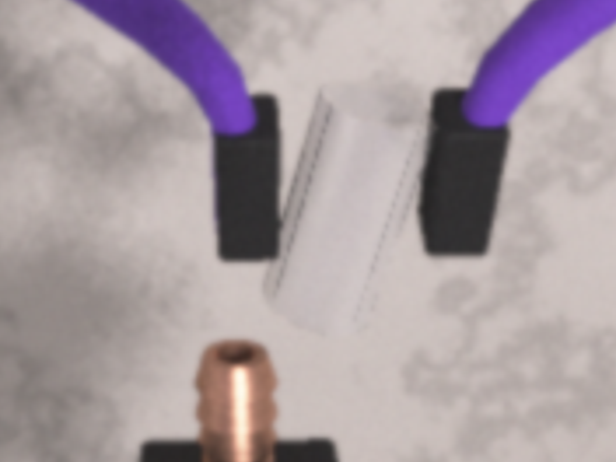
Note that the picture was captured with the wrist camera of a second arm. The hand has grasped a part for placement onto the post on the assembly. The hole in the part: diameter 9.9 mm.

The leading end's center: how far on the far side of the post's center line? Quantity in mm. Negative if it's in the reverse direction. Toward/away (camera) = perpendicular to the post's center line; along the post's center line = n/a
8.2
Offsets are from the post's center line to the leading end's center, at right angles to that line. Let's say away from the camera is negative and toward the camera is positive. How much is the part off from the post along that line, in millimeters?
-8.2 mm
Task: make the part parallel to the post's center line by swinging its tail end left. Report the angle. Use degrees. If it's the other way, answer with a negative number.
15
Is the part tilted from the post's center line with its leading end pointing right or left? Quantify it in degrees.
Left, 15 degrees
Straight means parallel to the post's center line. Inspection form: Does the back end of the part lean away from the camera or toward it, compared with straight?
The back end leans 7° toward the camera.
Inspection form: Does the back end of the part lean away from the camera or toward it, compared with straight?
The back end leans 7° toward the camera.
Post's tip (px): [235, 353]
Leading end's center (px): [315, 303]
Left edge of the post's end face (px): [202, 353]
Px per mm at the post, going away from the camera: 4.1
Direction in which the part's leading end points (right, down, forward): [-0.20, 0.88, 0.42]
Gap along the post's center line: 2.4 mm
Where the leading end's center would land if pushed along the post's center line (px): [315, 322]
